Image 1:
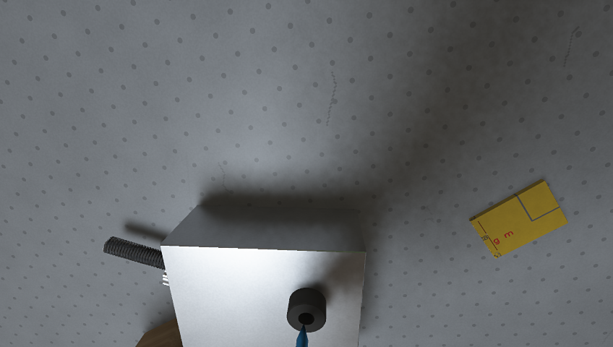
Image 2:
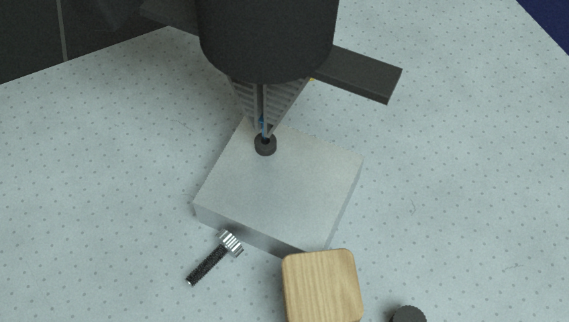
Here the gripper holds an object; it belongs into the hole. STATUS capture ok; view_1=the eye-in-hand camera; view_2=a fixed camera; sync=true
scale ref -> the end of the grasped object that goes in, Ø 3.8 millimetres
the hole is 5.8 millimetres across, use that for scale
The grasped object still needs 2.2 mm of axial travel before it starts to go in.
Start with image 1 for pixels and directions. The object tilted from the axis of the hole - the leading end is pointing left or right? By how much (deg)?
0°
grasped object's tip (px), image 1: (303, 325)
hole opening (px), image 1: (306, 318)
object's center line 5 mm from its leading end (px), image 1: (302, 338)
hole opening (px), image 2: (265, 140)
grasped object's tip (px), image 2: (265, 140)
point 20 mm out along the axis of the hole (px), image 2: (264, 123)
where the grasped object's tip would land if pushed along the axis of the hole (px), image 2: (265, 141)
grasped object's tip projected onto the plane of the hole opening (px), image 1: (304, 319)
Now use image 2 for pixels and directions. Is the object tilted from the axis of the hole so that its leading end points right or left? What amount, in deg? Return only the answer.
0°
